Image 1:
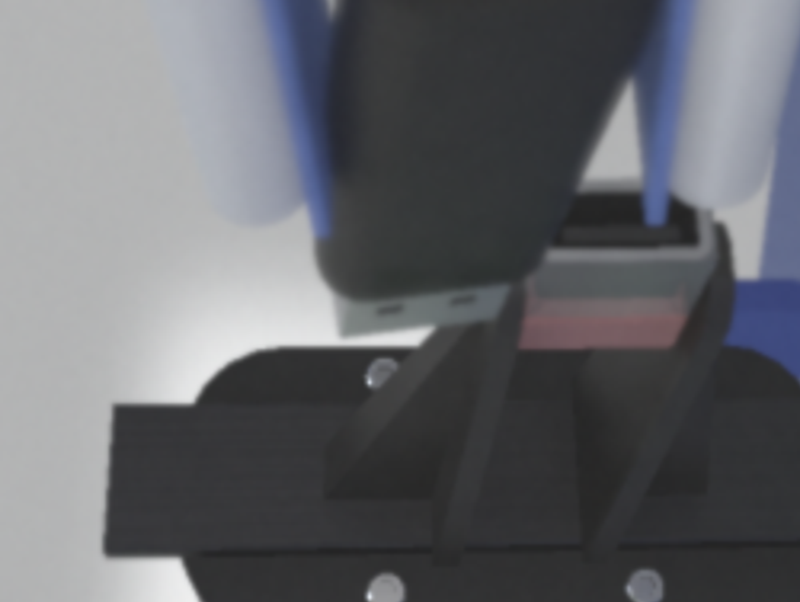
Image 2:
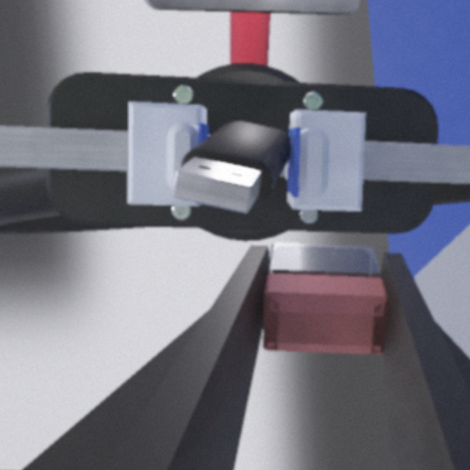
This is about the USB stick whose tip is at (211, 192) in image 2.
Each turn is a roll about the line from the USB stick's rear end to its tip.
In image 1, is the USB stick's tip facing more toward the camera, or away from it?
Away

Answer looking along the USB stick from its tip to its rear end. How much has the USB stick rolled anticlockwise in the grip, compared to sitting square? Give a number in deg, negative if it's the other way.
-9

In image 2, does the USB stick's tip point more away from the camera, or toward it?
Toward
